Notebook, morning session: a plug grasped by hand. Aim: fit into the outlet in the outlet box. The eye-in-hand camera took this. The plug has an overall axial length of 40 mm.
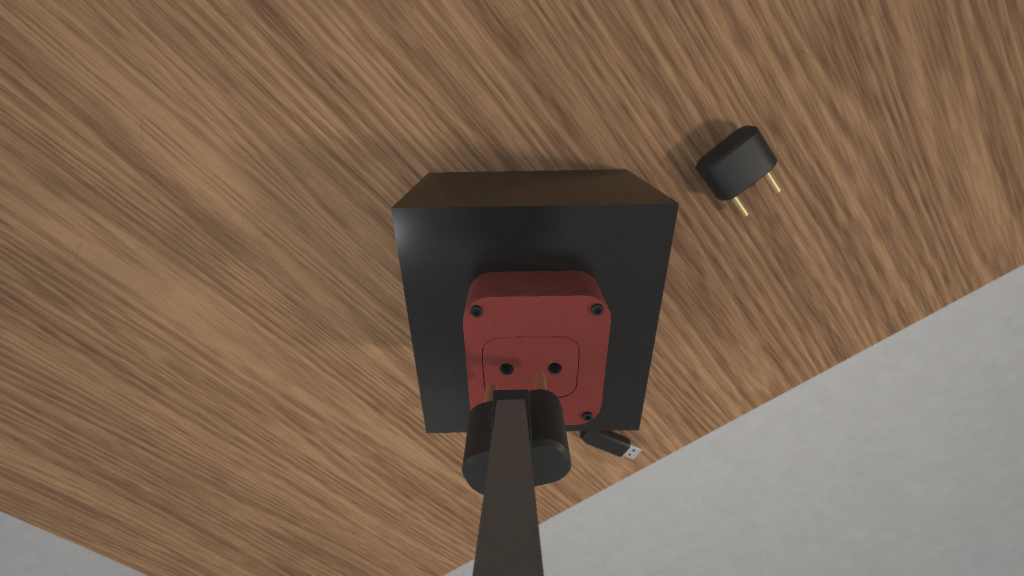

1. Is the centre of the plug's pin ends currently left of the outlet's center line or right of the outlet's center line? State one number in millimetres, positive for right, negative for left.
-6.1
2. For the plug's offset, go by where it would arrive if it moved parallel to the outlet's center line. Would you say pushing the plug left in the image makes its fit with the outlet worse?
Yes
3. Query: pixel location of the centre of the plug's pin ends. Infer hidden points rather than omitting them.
(515, 380)
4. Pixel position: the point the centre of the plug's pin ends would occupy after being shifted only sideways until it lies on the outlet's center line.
(531, 379)
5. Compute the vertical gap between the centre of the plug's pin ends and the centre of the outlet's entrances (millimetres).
6.2 mm
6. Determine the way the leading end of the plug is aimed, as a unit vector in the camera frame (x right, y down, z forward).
[0.00, -0.44, 0.90]
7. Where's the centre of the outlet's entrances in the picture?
(530, 368)
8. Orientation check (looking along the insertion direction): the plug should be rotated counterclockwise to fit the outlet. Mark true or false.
False
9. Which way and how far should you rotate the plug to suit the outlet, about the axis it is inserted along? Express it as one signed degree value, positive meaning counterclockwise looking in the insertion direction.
-17°
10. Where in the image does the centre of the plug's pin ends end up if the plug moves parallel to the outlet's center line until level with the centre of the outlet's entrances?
(515, 370)
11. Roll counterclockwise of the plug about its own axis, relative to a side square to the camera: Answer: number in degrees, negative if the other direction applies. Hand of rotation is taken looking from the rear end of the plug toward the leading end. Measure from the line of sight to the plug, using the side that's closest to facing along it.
18
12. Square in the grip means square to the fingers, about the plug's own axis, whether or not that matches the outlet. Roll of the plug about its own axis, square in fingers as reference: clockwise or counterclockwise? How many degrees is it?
counterclockwise, 17°
